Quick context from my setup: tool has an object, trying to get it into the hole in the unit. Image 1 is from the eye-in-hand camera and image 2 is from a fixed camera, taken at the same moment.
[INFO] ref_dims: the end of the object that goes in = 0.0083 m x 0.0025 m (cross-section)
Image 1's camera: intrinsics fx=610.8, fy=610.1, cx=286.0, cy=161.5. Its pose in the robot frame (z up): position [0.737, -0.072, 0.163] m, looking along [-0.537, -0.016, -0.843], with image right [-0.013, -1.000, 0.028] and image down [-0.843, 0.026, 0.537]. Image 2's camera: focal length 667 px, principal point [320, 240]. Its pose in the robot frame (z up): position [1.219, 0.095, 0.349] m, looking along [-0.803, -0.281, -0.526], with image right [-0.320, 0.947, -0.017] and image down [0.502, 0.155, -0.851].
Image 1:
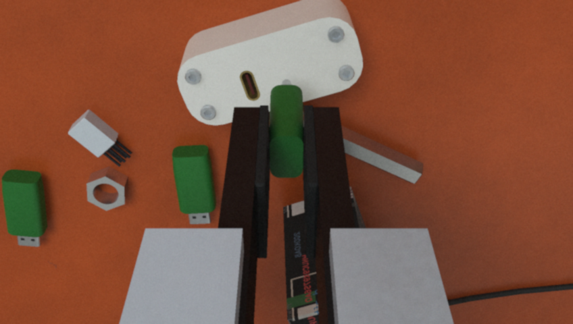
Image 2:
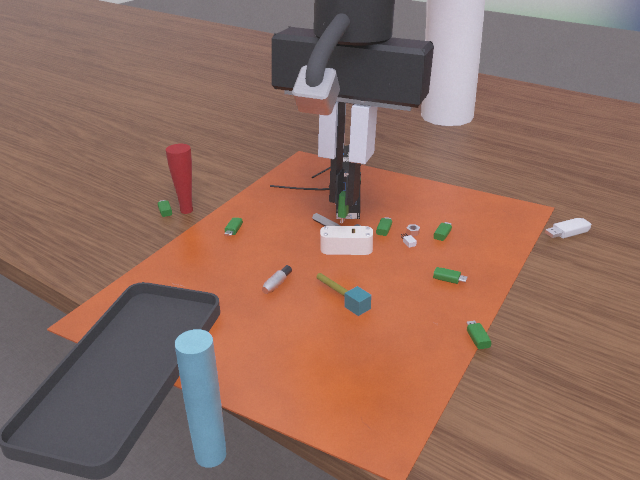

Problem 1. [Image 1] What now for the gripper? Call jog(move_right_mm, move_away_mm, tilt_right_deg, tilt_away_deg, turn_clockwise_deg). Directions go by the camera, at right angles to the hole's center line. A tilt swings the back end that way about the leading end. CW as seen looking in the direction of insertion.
jog(-10.3, 3.3, 2, -4, -17)
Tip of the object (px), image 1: [286, 92]
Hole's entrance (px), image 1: [250, 85]
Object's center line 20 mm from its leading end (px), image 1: [286, 132]
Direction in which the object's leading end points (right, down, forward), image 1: [0.00, -0.59, 0.81]
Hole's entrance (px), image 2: [353, 230]
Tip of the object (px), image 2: [342, 221]
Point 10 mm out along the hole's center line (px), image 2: [353, 222]
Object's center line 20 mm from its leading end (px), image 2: [343, 203]
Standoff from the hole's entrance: 10.9 mm
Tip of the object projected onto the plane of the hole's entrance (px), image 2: [342, 230]
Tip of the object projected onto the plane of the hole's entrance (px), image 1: [285, 75]
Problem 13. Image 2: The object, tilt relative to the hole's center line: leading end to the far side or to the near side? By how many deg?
3° to the near side
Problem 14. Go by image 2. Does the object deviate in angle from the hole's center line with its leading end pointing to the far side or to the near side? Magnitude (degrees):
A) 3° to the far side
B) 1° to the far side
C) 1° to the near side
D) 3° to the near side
D
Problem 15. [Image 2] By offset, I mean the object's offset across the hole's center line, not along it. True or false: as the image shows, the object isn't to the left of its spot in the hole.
False
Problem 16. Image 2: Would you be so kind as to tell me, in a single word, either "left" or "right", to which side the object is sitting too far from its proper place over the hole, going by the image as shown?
left
